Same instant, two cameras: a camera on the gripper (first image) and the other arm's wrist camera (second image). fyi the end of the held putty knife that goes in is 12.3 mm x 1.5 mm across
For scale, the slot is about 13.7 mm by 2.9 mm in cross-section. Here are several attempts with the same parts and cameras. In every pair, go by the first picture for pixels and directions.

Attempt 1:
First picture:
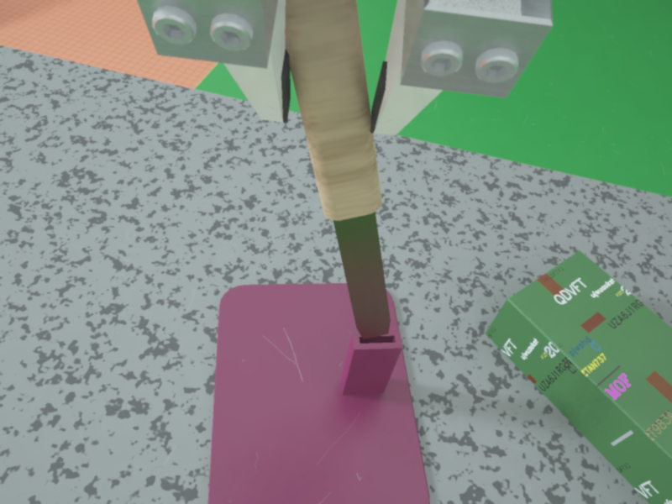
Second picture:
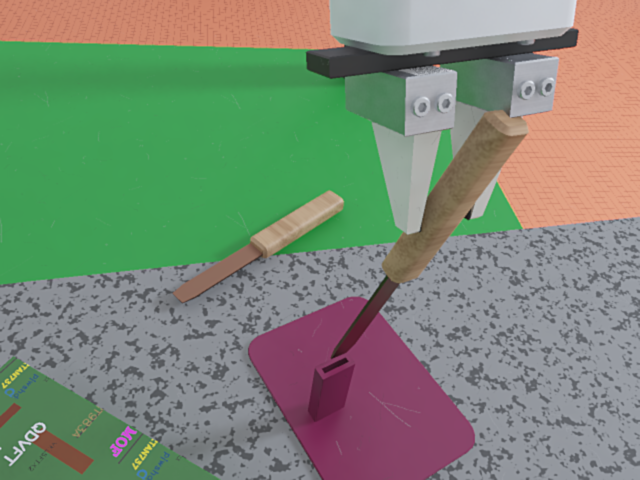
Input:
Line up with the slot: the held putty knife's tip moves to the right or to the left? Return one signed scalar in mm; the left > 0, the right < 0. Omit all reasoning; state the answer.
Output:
-1

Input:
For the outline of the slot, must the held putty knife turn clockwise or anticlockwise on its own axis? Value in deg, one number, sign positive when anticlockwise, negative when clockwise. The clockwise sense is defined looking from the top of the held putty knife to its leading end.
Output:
-3

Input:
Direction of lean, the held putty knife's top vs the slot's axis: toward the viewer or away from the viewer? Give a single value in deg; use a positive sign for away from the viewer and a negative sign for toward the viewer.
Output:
1
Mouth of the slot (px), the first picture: [377, 339]
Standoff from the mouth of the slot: 5 mm

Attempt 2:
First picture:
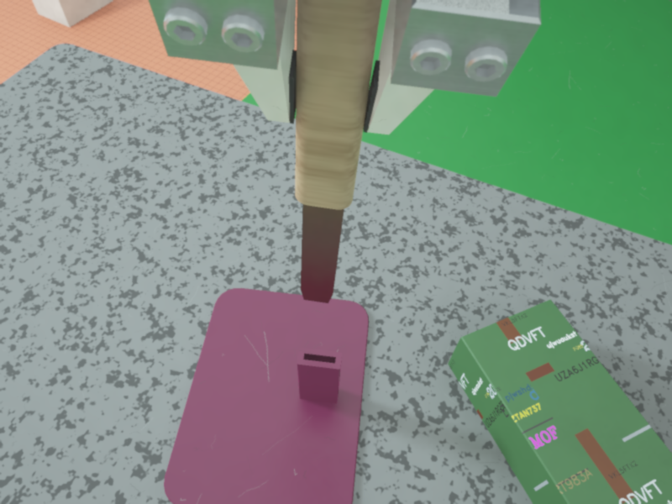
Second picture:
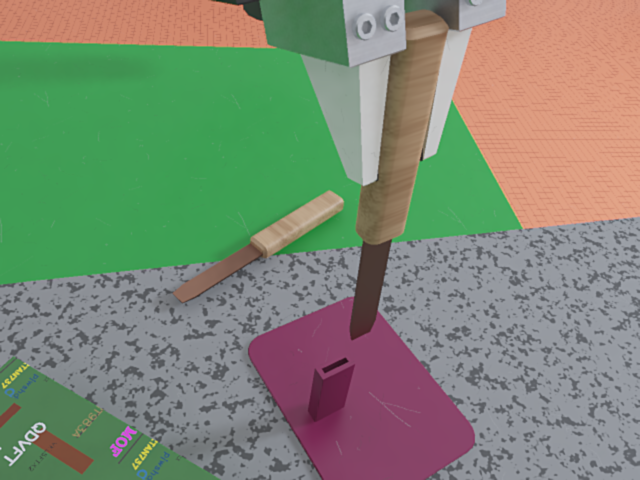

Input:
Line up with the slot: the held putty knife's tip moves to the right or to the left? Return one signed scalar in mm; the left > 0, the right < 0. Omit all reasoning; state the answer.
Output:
-2

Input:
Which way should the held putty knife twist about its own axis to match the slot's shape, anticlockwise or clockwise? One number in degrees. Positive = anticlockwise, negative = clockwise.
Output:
1

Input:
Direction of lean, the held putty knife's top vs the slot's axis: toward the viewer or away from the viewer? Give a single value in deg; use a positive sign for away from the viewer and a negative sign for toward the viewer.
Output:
-1
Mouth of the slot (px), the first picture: [319, 358]
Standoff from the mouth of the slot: 33 mm

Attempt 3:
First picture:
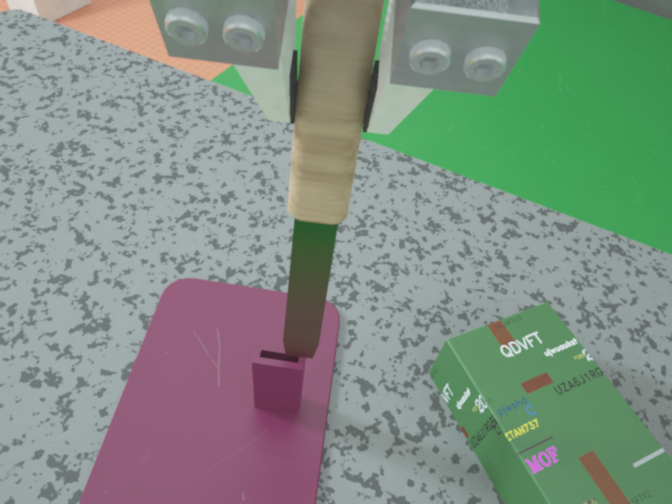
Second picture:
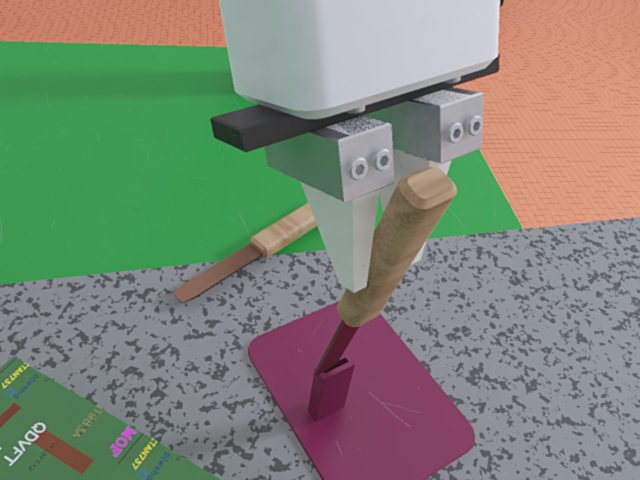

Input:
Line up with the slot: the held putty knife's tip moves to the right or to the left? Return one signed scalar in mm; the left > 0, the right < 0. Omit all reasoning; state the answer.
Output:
7

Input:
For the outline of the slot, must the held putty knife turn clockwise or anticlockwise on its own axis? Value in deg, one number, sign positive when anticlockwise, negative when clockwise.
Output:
-3

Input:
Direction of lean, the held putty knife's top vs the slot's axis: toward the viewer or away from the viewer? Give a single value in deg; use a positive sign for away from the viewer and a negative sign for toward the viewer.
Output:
12
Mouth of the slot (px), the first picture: [279, 356]
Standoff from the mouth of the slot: 1 mm

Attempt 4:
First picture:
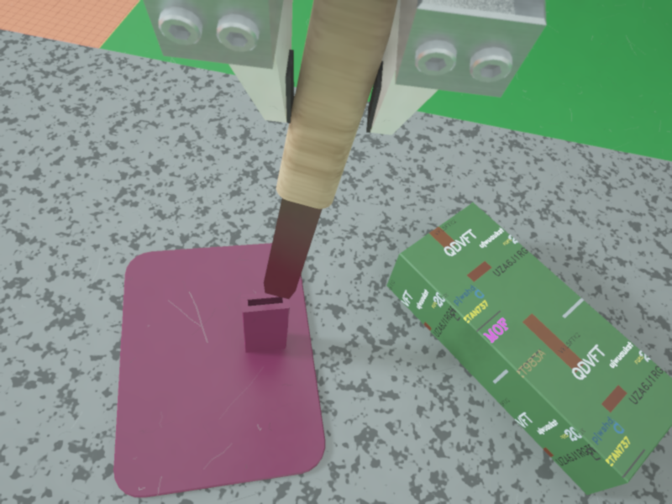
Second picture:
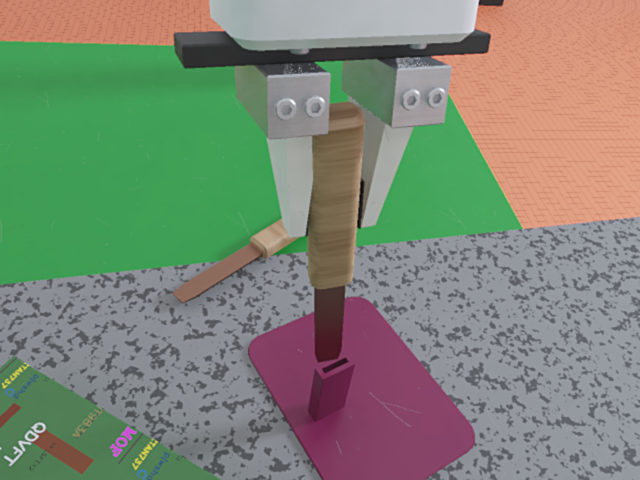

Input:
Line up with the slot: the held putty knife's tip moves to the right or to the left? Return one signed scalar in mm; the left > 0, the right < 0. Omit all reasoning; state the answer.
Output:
5

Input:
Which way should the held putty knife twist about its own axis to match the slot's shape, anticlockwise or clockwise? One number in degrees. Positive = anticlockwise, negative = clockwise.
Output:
19

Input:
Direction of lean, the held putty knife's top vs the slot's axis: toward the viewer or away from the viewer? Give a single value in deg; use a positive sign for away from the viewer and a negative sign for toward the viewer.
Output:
1
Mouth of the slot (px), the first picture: [265, 301]
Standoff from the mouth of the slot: 6 mm
